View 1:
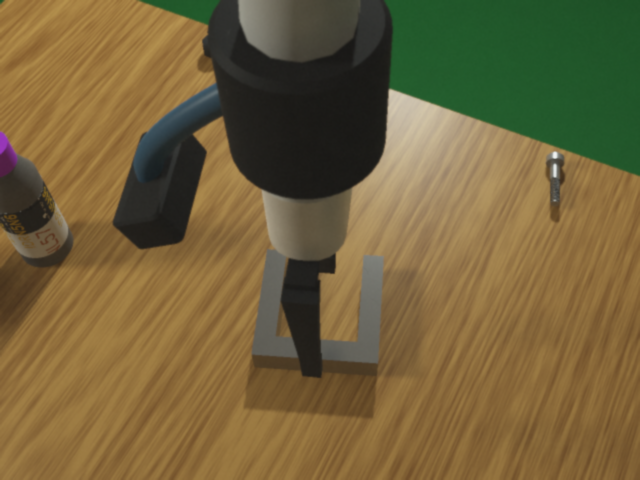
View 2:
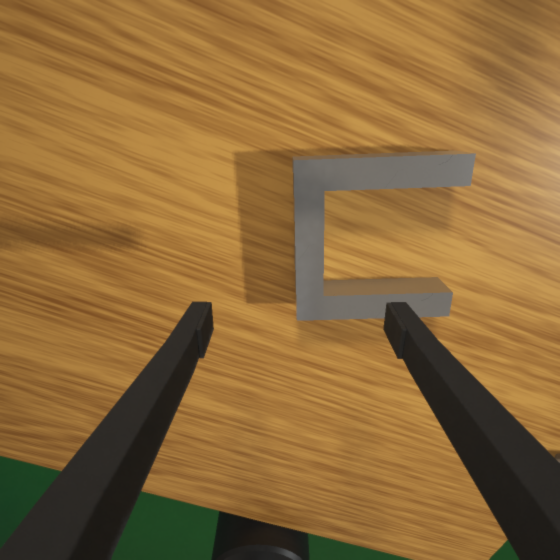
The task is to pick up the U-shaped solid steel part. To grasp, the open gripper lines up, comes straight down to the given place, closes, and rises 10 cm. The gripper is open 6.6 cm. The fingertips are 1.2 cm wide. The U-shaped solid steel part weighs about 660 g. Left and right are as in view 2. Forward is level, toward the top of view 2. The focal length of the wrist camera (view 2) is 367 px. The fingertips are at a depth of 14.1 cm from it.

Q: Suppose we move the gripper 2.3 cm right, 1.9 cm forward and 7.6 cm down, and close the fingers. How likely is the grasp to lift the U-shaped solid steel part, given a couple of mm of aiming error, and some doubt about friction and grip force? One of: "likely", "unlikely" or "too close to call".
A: too close to call

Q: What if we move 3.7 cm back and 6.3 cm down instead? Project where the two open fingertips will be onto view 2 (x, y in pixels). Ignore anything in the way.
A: (236, 320) and (349, 320)

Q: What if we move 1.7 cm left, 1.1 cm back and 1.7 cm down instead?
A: (182, 318) and (332, 319)

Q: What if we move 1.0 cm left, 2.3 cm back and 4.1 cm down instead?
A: (210, 317) and (339, 317)
